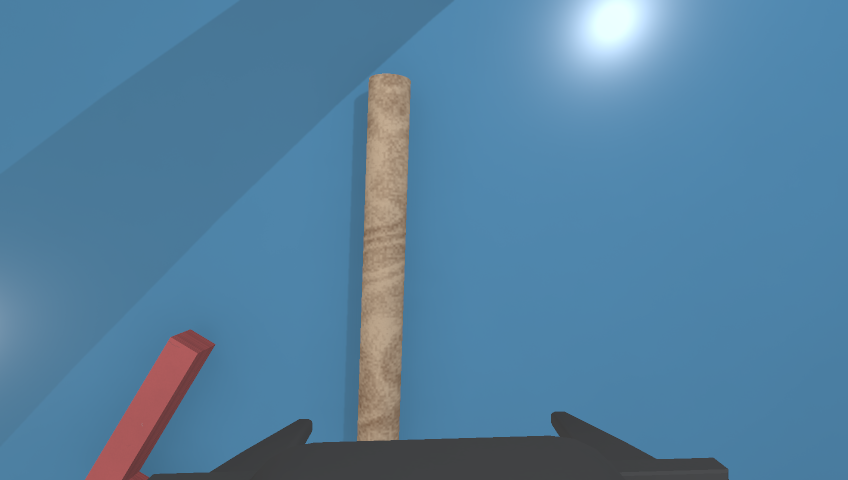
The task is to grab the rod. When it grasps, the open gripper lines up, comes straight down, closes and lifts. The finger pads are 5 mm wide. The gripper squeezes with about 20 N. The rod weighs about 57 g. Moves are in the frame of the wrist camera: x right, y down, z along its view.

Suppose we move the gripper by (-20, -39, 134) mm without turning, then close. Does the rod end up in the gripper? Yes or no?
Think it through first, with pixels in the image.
Open fingertips: (330, 269) and (455, 265)
Their height above the table: 13 mm
Way in: clear.
The fingers overlap it by 11 mm from their tips.
Width at the pads: 23 mm
Once gripped, the pads press on it about 5° from head-on.
Weight: about 57 g
Center of mass: (383, 269), 1 mm horizontally from the middle of where it's gripped
The pads can hold that.
Answer: Yes
